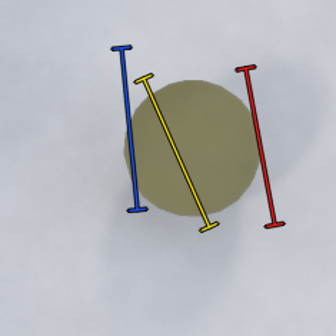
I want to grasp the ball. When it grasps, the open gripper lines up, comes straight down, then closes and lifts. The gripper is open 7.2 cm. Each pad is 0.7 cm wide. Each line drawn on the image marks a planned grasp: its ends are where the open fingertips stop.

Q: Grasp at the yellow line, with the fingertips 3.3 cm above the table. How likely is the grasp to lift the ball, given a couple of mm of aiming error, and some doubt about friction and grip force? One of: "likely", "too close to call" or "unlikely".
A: likely
